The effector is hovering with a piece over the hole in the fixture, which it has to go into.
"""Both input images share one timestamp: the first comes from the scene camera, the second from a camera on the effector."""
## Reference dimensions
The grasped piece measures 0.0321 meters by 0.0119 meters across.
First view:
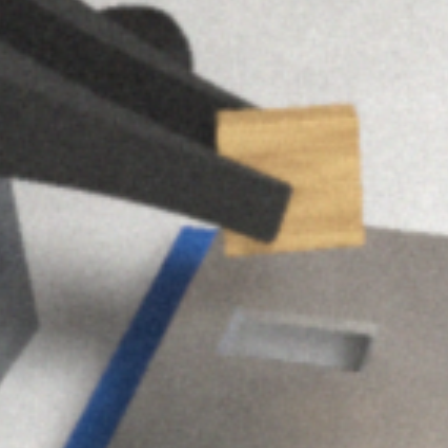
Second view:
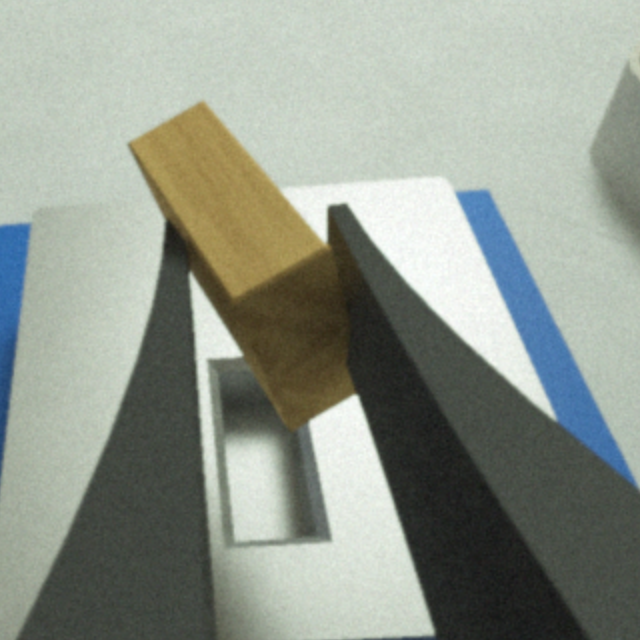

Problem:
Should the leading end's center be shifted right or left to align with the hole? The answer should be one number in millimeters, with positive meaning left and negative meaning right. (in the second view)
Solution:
0
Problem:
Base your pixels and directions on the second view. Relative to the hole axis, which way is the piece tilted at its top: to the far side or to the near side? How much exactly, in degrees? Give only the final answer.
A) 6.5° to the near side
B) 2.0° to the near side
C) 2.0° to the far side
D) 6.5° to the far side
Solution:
A
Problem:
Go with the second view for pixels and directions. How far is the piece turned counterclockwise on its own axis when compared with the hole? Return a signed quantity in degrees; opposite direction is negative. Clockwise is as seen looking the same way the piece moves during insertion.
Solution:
20.6
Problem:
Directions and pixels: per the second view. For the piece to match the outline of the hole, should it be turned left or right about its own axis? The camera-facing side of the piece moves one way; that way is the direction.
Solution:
left
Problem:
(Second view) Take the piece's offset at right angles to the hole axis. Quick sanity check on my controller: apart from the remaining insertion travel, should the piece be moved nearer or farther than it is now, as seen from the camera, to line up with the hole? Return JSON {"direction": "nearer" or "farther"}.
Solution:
{"direction": "nearer"}
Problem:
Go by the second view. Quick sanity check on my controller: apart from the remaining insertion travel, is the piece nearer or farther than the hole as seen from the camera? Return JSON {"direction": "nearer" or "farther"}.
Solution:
{"direction": "farther"}
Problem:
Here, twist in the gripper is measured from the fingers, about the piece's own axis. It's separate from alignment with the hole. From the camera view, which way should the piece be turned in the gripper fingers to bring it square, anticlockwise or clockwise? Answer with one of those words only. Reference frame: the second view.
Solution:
clockwise
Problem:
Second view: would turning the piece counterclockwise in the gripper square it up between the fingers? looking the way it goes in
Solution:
no
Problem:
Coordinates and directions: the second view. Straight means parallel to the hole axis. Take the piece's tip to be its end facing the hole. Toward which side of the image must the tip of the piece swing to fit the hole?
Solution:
Left
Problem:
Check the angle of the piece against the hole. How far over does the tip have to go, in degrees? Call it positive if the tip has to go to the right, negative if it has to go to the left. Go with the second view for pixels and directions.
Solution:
-14.3°
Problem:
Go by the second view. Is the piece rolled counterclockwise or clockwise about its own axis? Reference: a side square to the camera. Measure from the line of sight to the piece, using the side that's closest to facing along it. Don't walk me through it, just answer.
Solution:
counterclockwise
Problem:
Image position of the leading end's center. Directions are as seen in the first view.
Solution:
(294, 242)
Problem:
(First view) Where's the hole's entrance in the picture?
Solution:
(299, 338)
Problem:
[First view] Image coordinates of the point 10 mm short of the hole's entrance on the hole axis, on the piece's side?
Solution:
(296, 307)
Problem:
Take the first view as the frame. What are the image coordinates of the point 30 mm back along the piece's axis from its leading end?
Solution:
(287, 121)
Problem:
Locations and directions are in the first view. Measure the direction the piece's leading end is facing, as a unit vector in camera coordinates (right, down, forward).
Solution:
[0.02, 0.96, 0.30]
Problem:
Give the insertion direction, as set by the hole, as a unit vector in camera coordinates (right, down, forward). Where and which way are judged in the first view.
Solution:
[0.01, 0.84, 0.54]
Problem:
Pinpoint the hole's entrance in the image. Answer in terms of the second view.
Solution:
(263, 441)
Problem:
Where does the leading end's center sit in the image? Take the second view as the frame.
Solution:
(272, 329)
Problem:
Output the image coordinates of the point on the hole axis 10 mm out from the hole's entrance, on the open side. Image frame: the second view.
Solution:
(265, 410)
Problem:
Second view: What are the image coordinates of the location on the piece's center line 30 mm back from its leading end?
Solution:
(218, 196)
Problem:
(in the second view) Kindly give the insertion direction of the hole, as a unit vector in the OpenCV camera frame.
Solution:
[0.08, 0.69, 0.72]
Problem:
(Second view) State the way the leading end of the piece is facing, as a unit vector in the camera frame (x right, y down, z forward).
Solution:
[0.33, 0.60, 0.73]
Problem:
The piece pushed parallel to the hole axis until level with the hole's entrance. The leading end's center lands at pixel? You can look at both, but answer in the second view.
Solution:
(265, 436)
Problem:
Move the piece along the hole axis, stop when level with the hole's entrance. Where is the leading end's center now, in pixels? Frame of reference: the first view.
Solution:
(302, 340)
